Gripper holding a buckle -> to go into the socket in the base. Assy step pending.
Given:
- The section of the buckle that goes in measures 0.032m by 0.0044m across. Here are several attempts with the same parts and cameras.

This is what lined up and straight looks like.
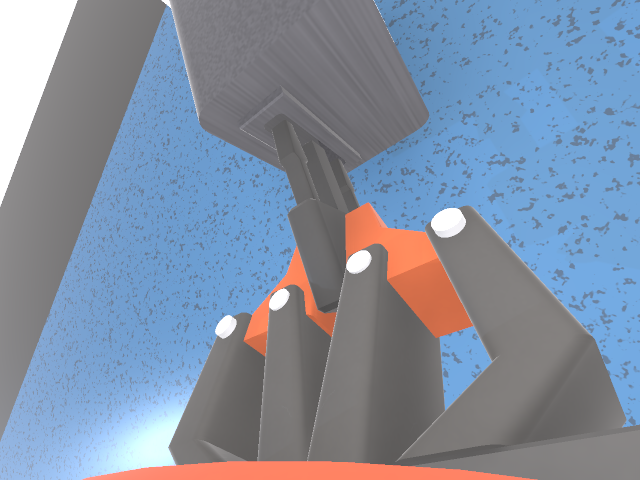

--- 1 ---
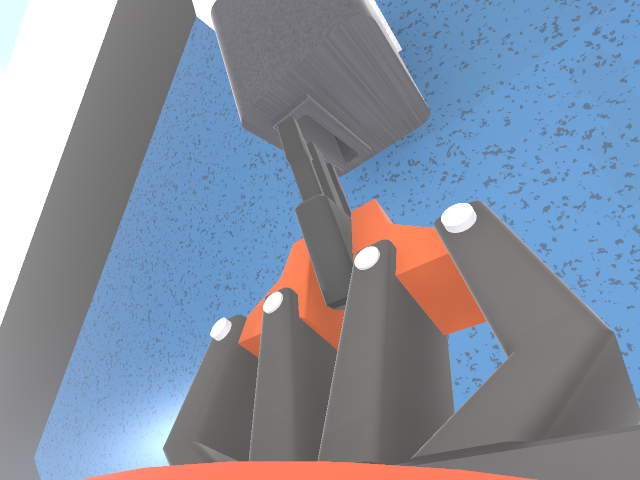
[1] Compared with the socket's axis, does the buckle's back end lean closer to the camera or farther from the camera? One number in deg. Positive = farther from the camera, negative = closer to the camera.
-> 1
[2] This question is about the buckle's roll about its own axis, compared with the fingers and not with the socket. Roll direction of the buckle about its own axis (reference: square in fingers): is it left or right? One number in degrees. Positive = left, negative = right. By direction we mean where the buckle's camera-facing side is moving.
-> -9
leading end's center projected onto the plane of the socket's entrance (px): (298, 119)

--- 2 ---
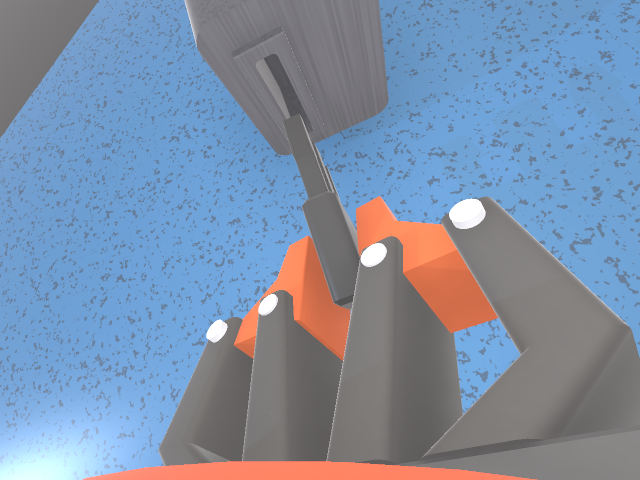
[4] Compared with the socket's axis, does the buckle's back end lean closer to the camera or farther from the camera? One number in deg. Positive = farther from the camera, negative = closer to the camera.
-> 0
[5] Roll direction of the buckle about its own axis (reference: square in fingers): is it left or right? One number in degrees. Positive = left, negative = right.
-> -16
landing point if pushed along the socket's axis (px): (290, 101)

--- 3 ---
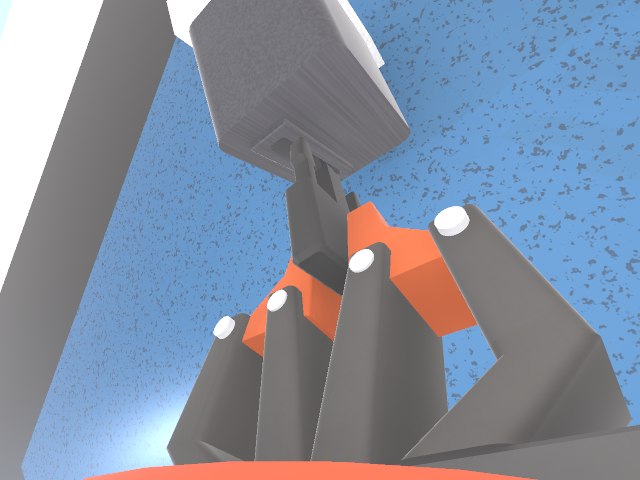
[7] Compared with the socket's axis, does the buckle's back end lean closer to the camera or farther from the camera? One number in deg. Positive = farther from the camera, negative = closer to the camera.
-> -25
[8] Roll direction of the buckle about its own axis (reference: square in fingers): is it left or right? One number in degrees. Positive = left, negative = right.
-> 1
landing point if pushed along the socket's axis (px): (317, 150)

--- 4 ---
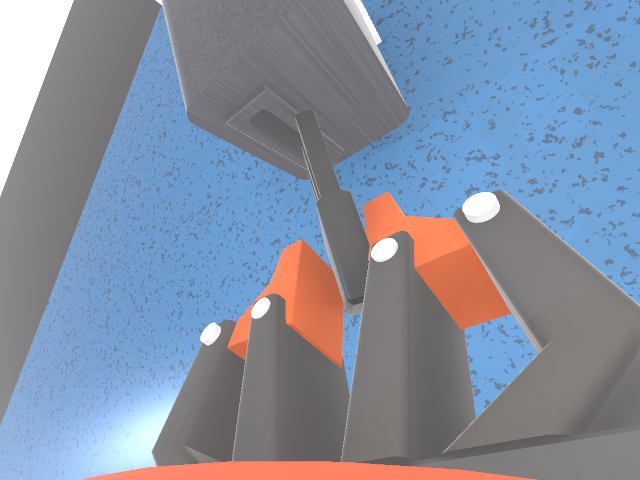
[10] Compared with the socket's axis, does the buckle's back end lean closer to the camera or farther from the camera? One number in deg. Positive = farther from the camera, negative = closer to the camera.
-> 1
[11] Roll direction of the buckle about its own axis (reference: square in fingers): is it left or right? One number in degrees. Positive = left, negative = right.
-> -27
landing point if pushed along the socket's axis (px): (303, 129)

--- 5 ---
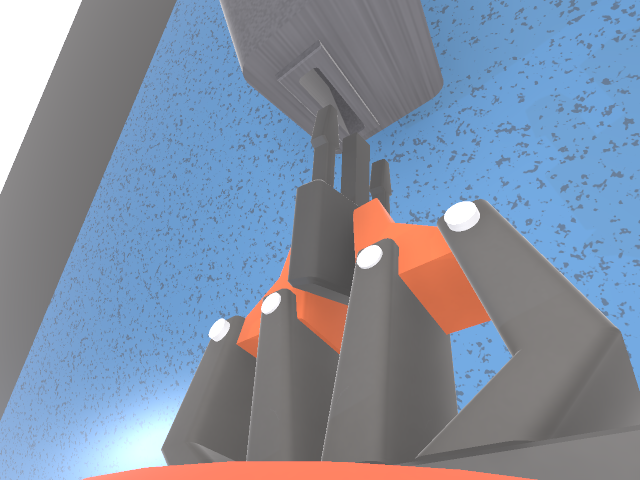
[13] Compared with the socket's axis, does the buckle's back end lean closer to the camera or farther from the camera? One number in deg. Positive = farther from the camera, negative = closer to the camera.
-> -9
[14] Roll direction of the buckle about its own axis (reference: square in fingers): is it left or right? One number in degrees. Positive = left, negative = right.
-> 4
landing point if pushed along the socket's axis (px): (339, 101)

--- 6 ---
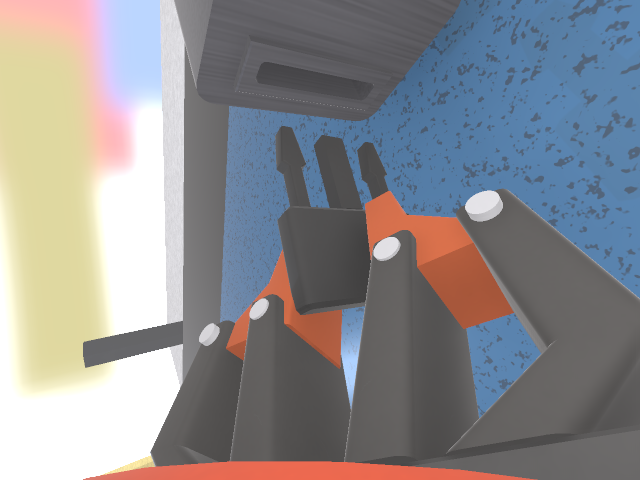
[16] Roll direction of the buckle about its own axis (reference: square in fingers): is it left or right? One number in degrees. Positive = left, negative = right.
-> 28
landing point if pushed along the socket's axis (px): (314, 108)

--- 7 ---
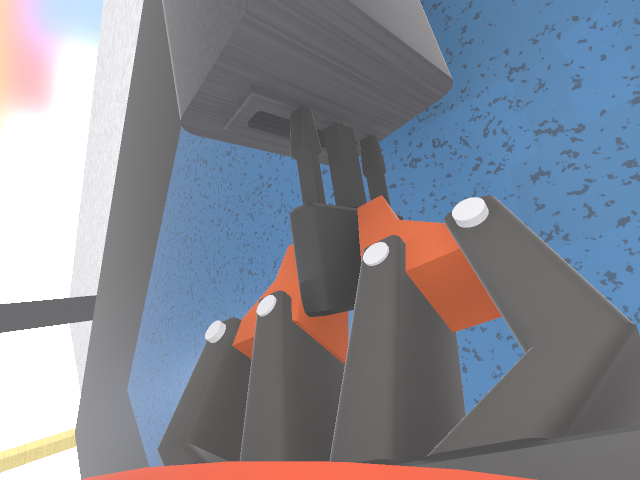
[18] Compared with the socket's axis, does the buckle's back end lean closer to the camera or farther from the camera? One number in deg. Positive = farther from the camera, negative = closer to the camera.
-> 5
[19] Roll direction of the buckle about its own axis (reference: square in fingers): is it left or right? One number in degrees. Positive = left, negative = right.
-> 15
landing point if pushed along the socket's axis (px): (337, 125)
